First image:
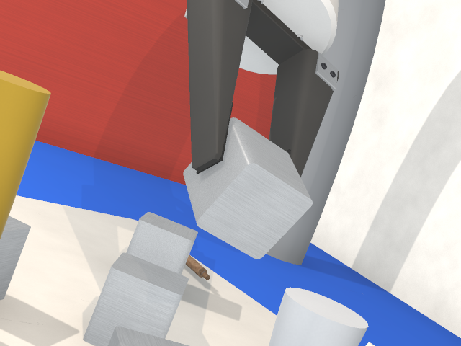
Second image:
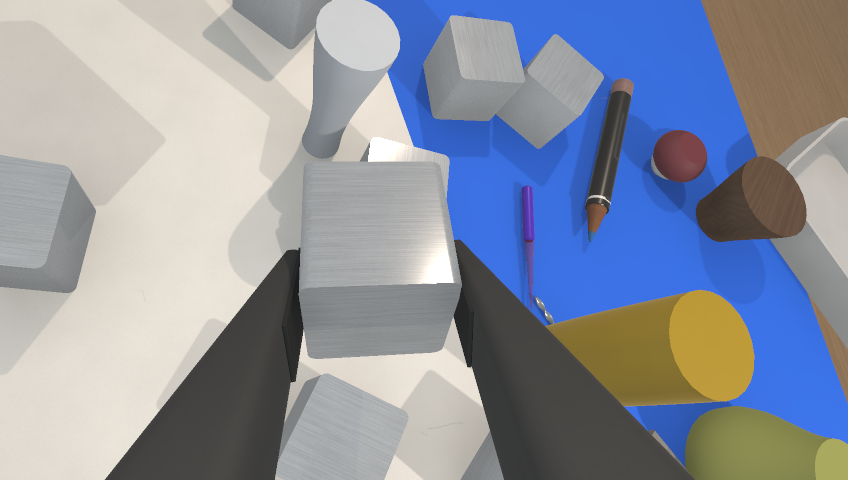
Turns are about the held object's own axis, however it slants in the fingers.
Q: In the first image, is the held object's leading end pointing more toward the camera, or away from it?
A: toward
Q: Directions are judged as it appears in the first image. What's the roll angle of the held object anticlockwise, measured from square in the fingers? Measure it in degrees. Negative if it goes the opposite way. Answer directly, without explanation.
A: 4
